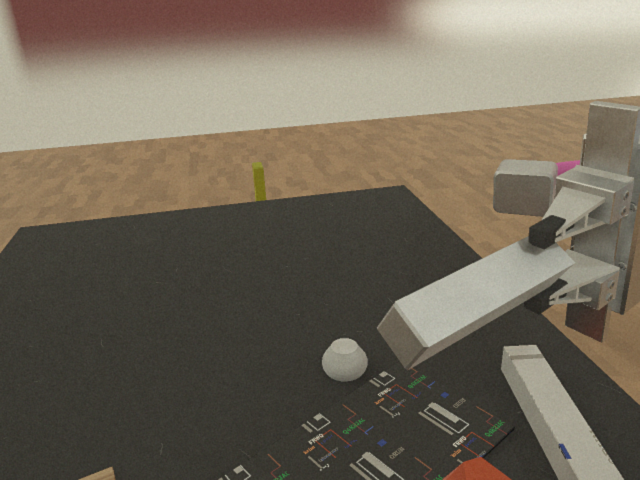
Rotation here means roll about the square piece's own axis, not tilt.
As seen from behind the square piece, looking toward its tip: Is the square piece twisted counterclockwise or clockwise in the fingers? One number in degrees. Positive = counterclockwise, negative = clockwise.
32.0
